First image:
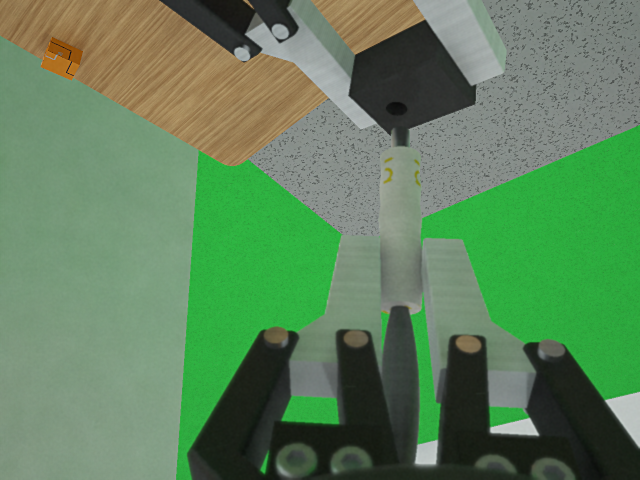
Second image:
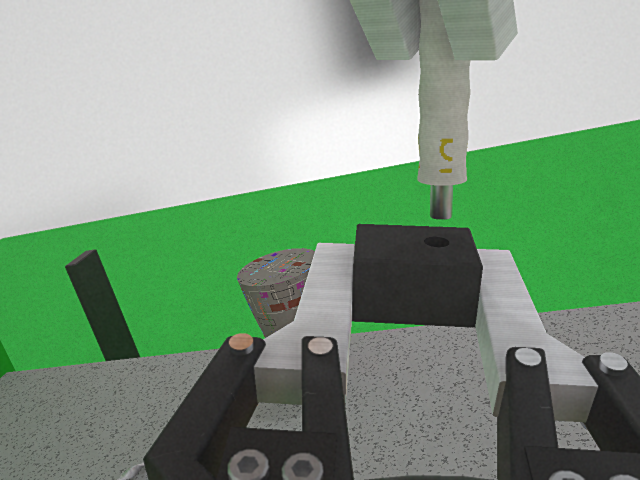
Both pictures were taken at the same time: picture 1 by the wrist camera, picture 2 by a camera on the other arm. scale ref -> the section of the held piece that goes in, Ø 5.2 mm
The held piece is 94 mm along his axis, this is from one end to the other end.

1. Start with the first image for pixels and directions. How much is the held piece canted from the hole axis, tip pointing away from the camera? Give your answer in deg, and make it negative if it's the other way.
-2

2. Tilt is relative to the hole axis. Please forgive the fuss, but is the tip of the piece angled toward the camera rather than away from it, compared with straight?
Yes

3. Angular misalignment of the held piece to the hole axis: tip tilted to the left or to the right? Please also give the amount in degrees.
left, 5 degrees

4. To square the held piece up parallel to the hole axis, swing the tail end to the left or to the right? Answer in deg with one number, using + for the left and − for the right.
5

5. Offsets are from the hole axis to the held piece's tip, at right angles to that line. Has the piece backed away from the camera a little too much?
Yes

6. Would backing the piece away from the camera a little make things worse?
Yes
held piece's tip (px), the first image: (400, 131)
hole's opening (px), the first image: (396, 108)
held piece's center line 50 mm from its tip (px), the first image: (399, 300)
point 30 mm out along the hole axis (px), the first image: (385, 200)
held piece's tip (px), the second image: (440, 216)
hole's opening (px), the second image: (436, 241)
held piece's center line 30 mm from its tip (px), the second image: (444, 84)
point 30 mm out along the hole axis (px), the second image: (448, 112)
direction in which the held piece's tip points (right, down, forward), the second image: [0.04, 0.94, 0.34]
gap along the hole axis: 4.7 mm
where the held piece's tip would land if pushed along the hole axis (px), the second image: (439, 234)
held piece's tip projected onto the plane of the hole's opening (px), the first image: (402, 118)
